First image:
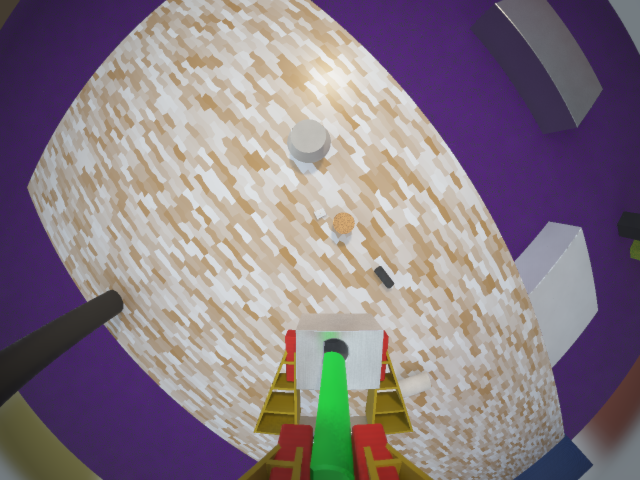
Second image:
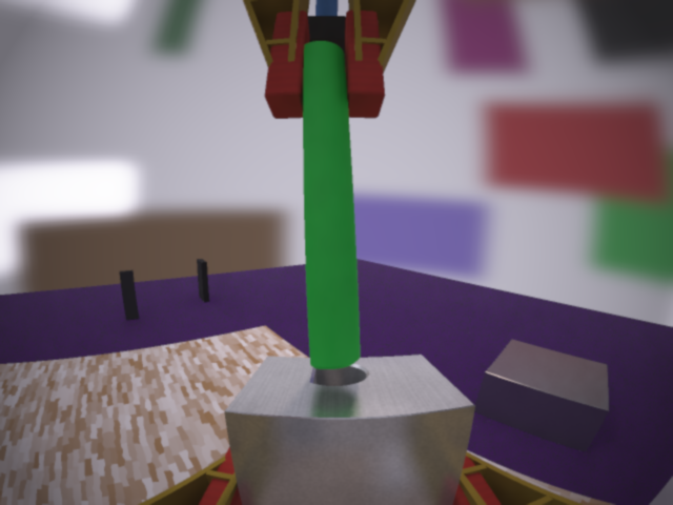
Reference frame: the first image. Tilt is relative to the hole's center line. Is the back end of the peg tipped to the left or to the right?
left

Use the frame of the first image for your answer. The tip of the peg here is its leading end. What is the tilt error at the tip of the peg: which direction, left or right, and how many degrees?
Right, 2.3°

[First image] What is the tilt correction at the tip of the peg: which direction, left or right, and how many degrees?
Left, 2.3°

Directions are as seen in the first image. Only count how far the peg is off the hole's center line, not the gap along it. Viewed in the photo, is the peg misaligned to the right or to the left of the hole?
Left

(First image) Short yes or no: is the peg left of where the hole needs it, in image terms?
Yes

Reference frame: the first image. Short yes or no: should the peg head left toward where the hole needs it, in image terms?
No

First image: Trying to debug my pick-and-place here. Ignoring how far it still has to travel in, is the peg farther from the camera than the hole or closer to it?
Farther
